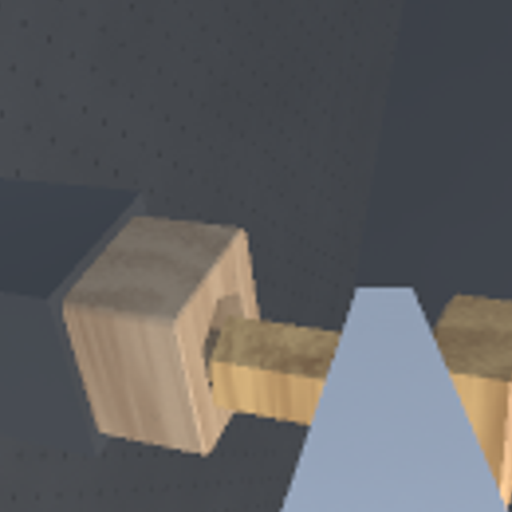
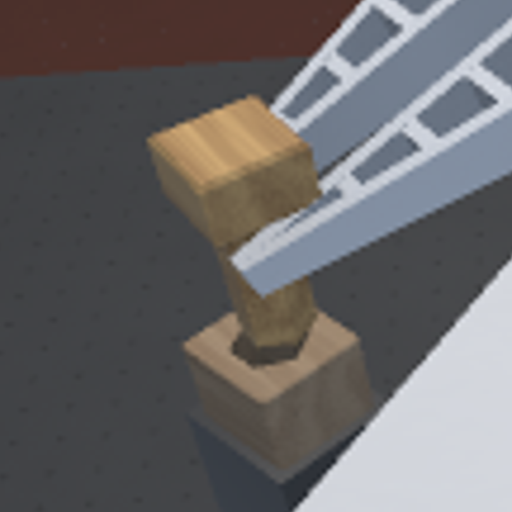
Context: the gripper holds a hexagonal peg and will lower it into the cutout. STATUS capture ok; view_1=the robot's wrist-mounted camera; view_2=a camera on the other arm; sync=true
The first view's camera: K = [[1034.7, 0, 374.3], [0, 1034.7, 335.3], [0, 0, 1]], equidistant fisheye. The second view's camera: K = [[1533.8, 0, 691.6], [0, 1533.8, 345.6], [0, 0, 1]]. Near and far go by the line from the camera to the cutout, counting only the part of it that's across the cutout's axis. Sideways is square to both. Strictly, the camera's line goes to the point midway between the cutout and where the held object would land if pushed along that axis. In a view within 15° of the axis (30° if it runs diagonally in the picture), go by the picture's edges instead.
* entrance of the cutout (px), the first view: (225, 341)
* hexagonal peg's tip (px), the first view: (230, 361)
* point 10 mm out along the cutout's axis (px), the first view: (290, 352)
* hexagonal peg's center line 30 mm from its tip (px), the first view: (437, 396)
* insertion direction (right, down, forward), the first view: [-0.95, -0.15, 0.26]
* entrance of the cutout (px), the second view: (270, 341)
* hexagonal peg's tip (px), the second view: (279, 322)
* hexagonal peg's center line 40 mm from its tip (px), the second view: (229, 148)
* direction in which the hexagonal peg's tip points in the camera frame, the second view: [0.03, 0.74, 0.68]
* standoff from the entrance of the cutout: 2.1 mm
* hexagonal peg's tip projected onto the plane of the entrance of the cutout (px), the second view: (281, 330)
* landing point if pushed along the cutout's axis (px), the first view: (217, 359)

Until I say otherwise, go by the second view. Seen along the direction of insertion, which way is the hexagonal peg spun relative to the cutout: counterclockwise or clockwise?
It's spun clockwise.

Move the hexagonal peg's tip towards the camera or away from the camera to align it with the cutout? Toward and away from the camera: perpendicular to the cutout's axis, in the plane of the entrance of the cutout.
towards

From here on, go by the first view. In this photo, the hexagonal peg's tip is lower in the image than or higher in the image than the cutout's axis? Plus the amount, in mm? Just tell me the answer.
lower, 2.6 mm

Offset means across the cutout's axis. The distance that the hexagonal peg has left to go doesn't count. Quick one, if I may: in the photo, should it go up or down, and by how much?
Up, 2.6 mm
